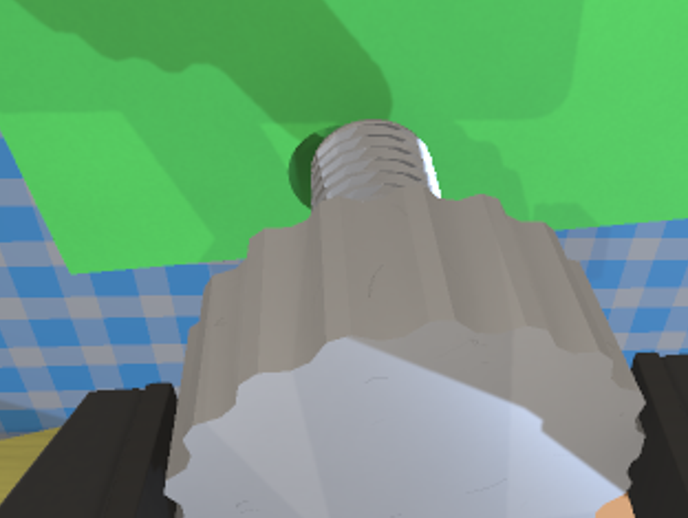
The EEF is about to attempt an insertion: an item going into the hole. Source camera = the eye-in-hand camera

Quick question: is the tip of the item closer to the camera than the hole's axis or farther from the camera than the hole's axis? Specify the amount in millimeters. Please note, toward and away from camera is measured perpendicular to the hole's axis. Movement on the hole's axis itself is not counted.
closer, 6.0 mm
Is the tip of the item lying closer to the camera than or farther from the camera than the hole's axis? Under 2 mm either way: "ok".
closer
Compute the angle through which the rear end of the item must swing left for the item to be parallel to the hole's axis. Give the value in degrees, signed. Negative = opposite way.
3.5
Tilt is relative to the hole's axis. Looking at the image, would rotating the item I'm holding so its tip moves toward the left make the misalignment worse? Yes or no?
Yes
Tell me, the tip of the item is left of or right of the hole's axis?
right
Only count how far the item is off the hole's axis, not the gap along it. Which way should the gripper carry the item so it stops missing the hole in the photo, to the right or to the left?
It should carry it to the left.
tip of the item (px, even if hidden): (371, 168)
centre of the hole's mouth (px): (346, 174)
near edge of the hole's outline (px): (345, 125)
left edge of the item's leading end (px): (314, 171)
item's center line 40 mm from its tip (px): (410, 427)
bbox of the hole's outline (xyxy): [288, 125, 403, 219]
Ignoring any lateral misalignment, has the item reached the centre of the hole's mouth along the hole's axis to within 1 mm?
no
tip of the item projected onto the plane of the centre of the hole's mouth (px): (370, 138)
